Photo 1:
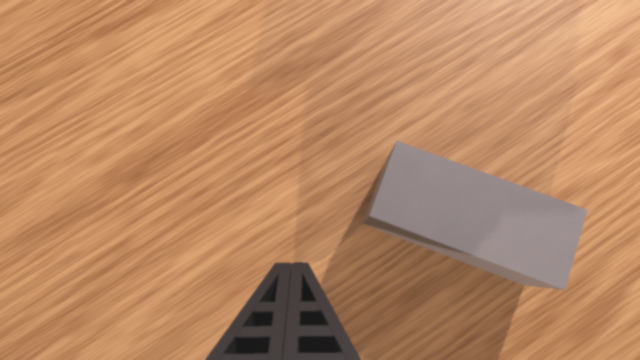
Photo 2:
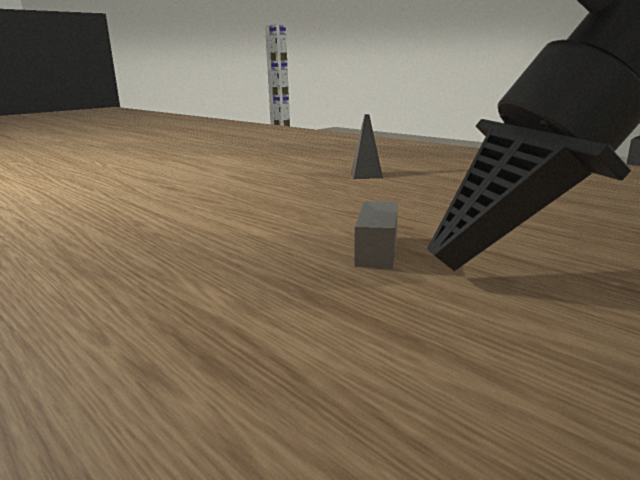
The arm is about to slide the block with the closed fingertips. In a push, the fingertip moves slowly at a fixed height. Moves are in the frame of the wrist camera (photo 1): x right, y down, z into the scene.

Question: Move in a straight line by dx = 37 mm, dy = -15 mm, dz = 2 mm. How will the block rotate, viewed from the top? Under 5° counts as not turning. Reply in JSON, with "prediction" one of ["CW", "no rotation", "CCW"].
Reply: {"prediction": "CW"}

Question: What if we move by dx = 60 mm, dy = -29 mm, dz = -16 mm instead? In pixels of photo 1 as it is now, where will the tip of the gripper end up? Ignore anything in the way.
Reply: (534, 180)
